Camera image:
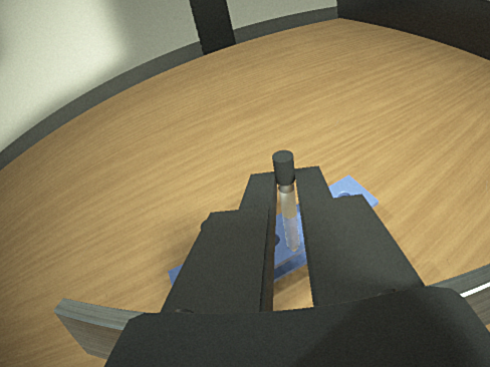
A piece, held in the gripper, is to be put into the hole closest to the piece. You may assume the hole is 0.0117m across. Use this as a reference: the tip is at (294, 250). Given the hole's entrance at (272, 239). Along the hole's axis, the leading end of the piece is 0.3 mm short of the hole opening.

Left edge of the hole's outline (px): (264, 241)
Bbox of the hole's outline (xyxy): [264, 232, 279, 246]
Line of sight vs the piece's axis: 34 degrees
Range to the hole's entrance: 19.4 cm
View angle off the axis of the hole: 34 degrees
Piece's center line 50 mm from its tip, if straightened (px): (282, 206)
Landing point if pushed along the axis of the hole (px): (294, 250)
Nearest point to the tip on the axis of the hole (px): (271, 239)

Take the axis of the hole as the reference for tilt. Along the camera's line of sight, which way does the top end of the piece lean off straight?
Away from the camera

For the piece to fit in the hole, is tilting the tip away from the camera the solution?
Yes

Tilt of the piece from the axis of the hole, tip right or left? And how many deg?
Left, 5 degrees

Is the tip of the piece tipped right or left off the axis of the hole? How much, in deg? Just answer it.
Left, 5 degrees

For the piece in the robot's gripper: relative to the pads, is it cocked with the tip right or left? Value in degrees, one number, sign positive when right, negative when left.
-2

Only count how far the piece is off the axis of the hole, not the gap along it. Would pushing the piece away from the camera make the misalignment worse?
No
